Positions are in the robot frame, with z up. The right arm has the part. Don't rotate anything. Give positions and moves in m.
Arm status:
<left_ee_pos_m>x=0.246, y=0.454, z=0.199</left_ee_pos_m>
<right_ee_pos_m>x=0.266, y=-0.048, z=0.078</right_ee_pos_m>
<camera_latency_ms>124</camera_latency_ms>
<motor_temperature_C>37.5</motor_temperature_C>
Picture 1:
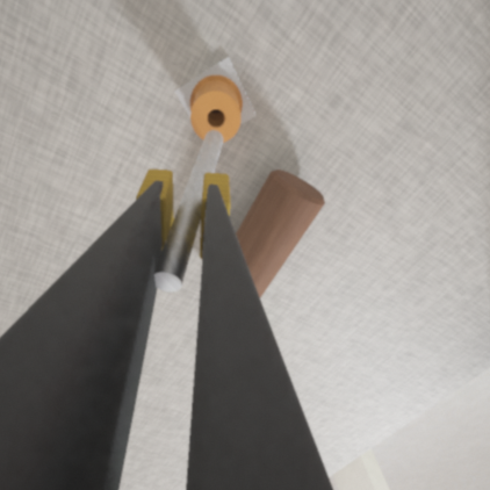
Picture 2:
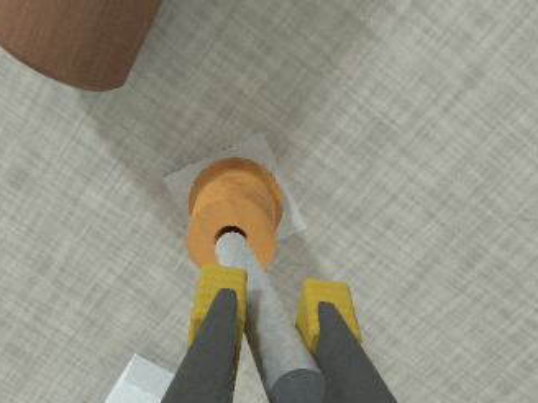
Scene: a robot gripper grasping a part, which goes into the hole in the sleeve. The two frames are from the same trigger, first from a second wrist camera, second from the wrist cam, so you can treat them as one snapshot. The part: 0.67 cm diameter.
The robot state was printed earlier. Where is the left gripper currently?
x=0.246, y=0.454, z=0.199
